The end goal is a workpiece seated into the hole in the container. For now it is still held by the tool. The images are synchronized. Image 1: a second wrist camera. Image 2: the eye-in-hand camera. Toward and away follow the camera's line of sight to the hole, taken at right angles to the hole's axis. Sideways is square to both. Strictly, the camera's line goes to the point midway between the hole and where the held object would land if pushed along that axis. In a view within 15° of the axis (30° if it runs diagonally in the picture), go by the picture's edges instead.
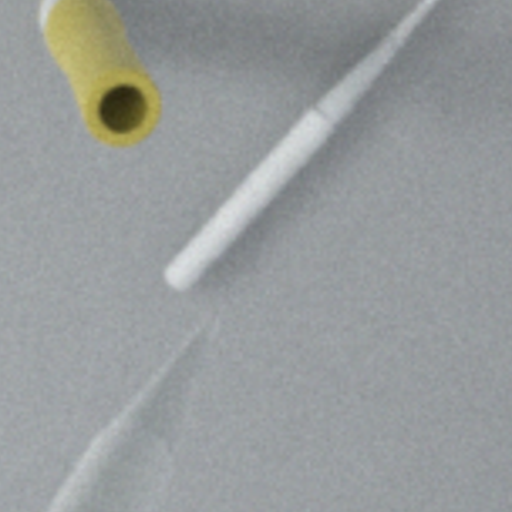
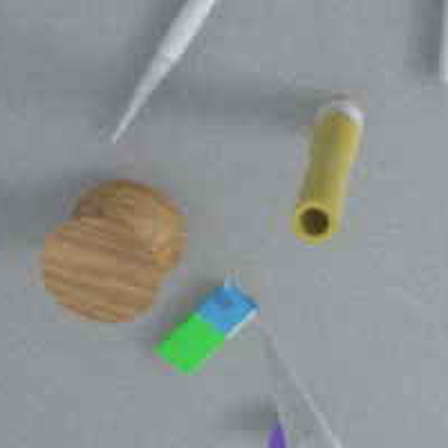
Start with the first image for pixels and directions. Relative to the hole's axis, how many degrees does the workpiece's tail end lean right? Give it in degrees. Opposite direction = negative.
-18

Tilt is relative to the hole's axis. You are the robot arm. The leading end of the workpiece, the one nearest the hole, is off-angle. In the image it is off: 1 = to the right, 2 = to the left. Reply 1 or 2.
1

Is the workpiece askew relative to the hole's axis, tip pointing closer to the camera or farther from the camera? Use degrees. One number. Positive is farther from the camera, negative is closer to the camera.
12

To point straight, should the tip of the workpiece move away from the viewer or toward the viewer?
toward

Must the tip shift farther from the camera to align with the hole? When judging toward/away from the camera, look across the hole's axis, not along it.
no

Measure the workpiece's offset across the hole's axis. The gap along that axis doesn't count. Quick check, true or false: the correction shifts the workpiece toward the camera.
True
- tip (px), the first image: (214, 317)
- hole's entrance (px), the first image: (122, 109)
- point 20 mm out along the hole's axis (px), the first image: (139, 142)
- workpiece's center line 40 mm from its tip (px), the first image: (118, 482)
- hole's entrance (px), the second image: (314, 222)
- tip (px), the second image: (256, 320)
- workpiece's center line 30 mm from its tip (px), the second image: (303, 425)
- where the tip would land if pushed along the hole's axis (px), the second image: (298, 189)
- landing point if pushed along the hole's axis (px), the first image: (141, 165)
